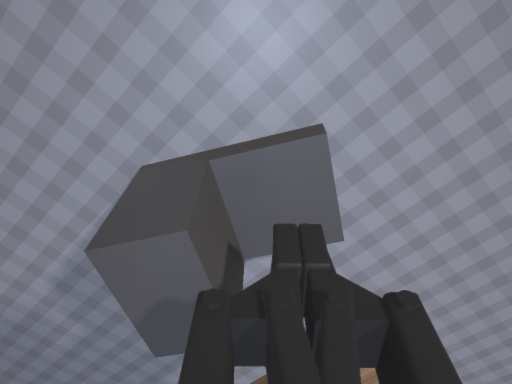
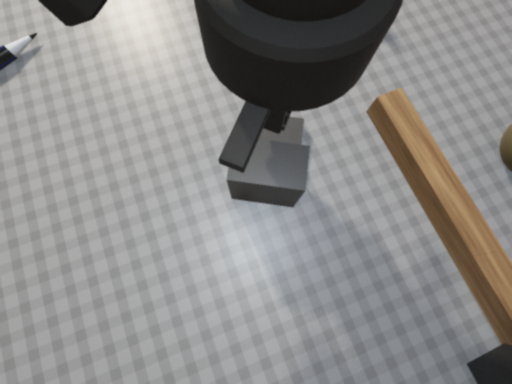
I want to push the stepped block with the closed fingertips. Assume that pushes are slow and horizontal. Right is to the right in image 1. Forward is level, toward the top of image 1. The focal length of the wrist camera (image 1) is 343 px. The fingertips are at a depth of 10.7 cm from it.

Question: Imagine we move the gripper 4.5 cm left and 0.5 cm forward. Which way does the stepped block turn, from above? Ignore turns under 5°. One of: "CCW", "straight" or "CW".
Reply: CCW
